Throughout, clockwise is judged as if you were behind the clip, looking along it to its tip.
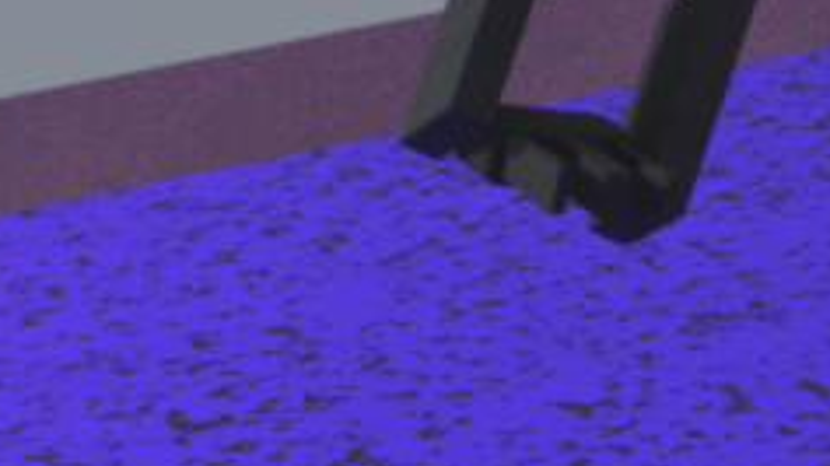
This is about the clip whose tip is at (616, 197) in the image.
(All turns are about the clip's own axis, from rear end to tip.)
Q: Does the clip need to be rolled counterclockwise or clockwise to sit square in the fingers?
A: Counterclockwise
